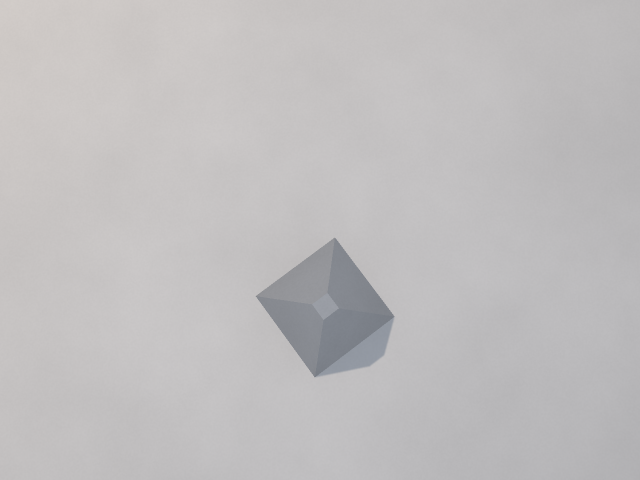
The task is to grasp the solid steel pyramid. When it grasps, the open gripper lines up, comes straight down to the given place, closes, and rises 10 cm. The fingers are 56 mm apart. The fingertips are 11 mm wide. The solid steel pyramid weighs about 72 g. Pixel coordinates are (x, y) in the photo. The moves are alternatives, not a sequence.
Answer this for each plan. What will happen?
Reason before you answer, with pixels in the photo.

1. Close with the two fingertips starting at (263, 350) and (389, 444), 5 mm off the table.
Way in: clear.
Between the pads: nothing. They close 2 mm short of it.
Answer: The fingers miss it, and close on air.

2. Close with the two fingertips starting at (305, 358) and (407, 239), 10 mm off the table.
Way in: clear.
The fingers overlap it by 6 mm from their tips.
They meet a corner or a slope.
That's too steep for friction to hold.
Answer: It slips out of the fingers as they lift.
